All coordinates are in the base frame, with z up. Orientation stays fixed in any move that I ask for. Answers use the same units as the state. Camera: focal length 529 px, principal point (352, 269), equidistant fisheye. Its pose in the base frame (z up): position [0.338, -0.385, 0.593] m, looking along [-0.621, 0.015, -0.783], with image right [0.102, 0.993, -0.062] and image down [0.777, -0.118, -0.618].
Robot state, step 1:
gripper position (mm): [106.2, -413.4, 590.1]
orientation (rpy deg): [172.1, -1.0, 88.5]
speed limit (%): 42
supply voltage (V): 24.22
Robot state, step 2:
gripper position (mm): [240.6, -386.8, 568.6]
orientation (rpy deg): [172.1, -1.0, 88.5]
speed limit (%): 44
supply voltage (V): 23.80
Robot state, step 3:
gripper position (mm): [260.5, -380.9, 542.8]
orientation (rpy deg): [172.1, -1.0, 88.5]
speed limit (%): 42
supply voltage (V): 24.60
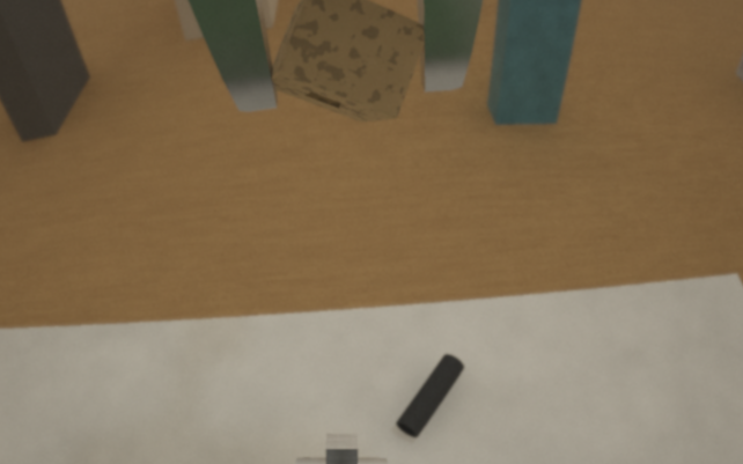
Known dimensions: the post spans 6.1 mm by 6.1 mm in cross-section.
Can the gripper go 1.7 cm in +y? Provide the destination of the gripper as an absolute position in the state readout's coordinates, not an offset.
[260.5, -363.9, 542.8]
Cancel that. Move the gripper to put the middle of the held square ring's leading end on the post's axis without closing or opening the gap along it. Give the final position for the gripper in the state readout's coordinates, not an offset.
[261.0, -377.6, 542.7]
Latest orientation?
[172.1, -1.0, 88.5]
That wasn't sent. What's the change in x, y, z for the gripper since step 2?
[19.9, 5.9, -25.8]
